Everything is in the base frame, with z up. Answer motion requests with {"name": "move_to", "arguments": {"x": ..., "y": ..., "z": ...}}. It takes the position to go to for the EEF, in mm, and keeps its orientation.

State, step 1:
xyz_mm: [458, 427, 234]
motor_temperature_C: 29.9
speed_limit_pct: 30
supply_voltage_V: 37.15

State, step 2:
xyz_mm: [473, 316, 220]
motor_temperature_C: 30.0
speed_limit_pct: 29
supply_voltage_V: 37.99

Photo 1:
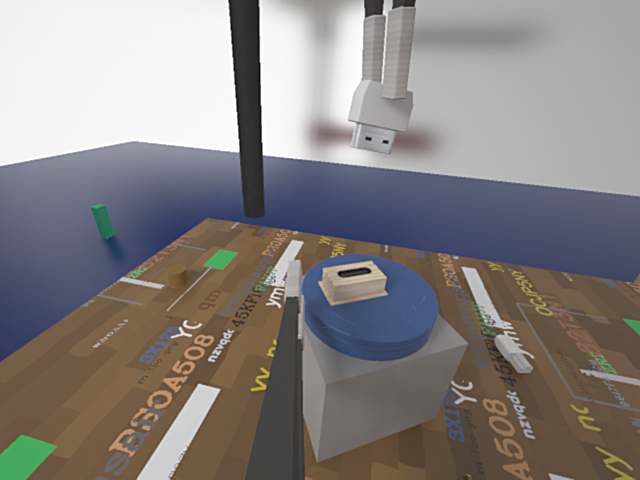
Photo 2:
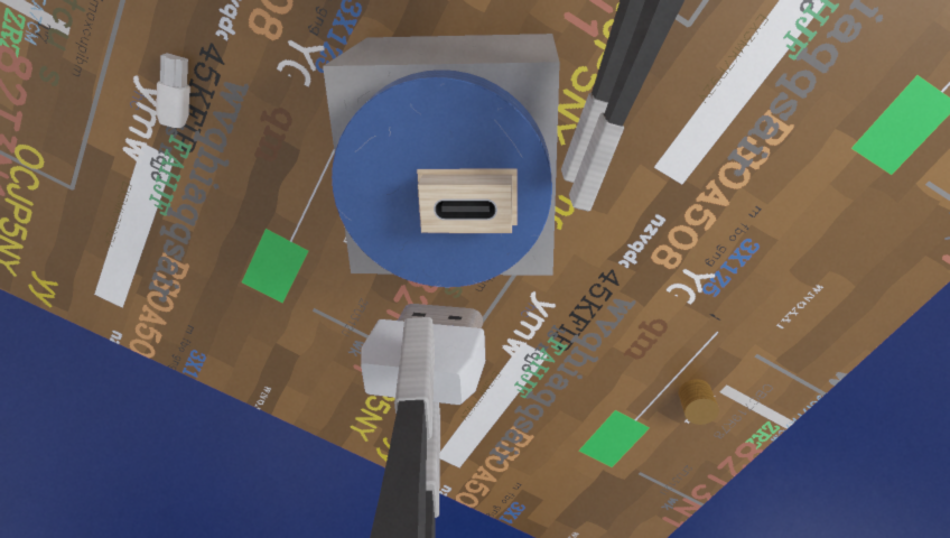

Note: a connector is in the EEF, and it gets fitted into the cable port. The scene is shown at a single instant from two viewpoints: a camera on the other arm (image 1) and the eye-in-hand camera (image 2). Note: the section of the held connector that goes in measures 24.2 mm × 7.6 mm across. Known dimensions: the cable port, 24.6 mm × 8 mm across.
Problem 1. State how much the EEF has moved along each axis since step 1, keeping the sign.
[15, -111, -14]
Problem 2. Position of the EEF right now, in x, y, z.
[473, 316, 220]
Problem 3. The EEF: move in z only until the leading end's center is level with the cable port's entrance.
{"name": "move_to", "arguments": {"x": 473, "y": 316, "z": 140}}
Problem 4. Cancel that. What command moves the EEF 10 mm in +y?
{"name": "move_to", "arguments": {"x": 473, "y": 326, "z": 220}}
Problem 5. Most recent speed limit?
29%
